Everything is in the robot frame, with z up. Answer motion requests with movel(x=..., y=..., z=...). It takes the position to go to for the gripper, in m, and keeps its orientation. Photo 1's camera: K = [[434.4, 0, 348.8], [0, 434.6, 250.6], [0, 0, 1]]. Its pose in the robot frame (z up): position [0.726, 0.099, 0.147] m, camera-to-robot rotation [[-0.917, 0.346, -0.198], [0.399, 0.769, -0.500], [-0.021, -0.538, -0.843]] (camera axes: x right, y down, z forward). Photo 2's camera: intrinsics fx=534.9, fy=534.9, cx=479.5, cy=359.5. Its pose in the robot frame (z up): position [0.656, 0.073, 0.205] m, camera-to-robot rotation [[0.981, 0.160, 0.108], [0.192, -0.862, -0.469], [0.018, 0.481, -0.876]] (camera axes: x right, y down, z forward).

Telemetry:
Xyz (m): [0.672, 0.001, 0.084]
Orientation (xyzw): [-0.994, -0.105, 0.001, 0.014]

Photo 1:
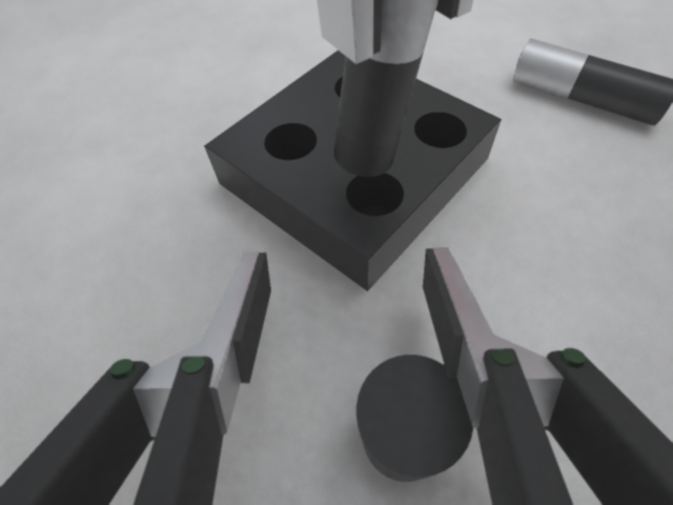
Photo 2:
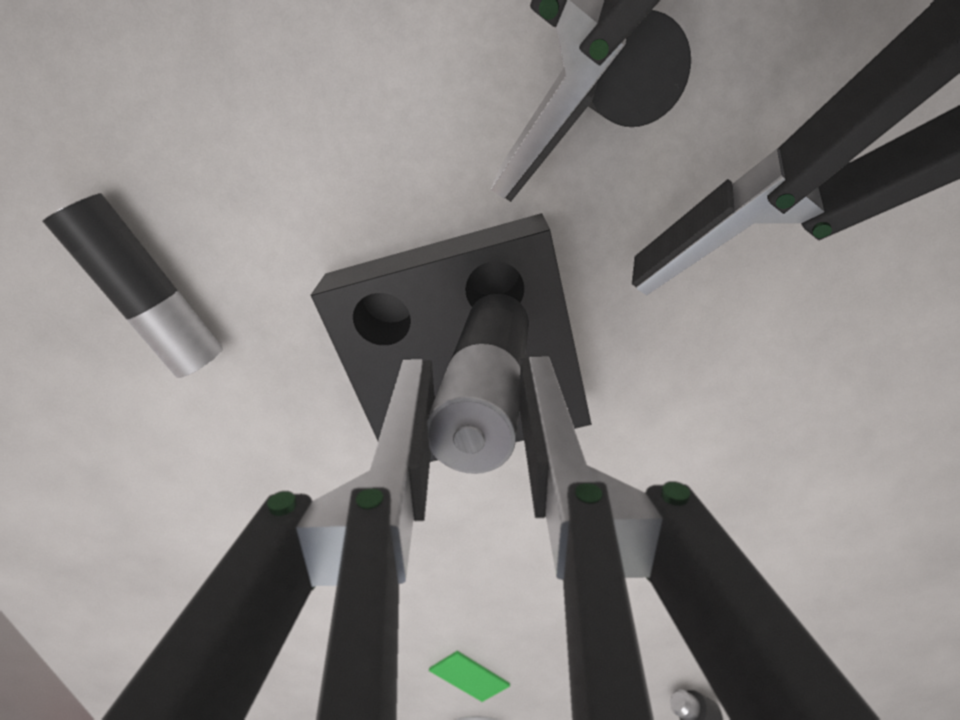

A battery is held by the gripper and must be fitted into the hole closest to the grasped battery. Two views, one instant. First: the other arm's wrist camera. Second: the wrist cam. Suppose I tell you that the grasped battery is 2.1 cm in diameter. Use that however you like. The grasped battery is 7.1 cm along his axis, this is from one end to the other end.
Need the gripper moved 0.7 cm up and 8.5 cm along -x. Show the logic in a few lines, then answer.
Now at [0.672, 0.001, 0.084]
Move by [-0.085, 0.000, 0.007]
x: 0.672 - 0.085 = 0.587
y: 0.001 + 0.000 = 0.001
z: 0.084 + 0.007 = 0.091
=> movel(x=0.587, y=0.001, z=0.091)
